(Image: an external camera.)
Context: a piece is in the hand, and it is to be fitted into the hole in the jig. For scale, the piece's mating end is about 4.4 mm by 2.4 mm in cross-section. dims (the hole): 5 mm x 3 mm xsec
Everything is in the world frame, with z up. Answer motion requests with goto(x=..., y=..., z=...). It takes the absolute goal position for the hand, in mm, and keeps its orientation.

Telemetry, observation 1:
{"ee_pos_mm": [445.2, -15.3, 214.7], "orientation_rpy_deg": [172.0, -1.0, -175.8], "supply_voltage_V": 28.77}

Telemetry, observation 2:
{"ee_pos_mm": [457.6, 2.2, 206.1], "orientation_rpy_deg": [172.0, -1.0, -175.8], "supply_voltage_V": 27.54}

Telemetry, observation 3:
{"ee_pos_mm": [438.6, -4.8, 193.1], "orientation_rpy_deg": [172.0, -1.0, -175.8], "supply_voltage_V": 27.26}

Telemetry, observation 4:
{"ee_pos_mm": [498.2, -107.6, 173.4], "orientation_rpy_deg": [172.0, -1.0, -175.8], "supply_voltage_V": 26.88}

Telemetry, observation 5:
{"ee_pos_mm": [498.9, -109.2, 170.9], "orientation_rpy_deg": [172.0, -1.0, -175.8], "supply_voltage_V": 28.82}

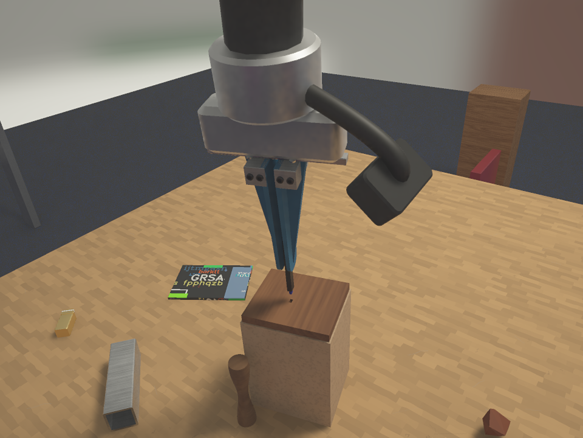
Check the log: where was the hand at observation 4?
[498.2, -107.6, 173.4]
